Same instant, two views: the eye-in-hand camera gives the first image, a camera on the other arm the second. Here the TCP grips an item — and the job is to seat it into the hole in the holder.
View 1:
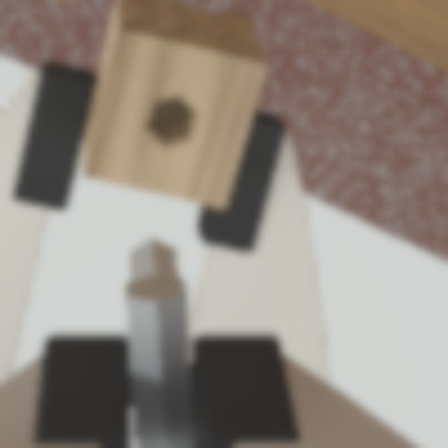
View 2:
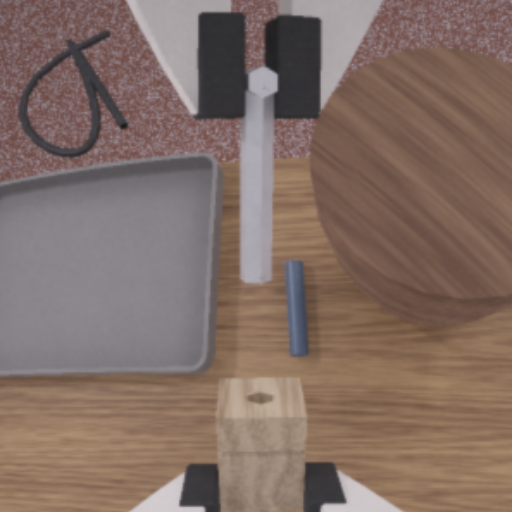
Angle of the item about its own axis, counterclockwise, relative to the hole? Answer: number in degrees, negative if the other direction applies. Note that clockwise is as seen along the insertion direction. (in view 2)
17.2
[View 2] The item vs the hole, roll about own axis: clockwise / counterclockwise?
Counterclockwise
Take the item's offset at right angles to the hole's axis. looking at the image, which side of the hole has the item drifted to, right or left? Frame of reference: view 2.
left
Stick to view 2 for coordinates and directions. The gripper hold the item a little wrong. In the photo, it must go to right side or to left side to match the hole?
Right side
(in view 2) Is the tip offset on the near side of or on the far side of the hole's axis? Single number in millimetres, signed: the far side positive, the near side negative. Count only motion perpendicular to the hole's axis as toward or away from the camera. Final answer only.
-7
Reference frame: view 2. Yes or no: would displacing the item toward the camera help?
No
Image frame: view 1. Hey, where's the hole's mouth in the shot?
(173, 120)
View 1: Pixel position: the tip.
(153, 261)
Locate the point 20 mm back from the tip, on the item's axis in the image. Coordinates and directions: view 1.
(158, 345)
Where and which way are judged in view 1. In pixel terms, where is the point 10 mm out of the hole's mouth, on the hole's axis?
(175, 147)
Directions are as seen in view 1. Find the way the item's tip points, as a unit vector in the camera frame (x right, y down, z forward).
[-0.04, -0.47, 0.88]
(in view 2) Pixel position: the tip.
(255, 281)
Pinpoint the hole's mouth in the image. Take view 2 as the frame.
(260, 396)
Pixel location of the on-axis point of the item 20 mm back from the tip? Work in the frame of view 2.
(256, 169)
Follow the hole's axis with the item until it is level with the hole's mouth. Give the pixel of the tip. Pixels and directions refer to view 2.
(256, 412)
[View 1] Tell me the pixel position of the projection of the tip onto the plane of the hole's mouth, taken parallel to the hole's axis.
(149, 175)
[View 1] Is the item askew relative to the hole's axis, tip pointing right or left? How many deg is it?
0.4° left
